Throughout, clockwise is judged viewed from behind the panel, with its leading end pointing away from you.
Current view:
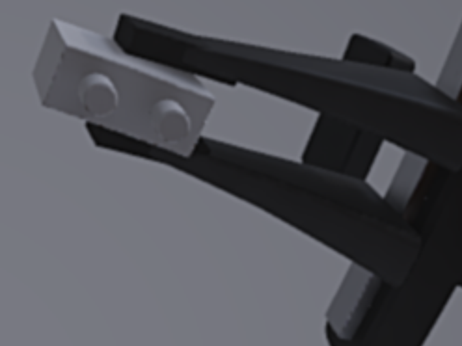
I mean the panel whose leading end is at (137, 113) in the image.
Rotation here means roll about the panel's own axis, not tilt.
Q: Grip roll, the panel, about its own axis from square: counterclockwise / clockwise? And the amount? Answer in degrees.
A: 4° counterclockwise
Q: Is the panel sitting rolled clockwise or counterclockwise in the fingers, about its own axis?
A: counterclockwise
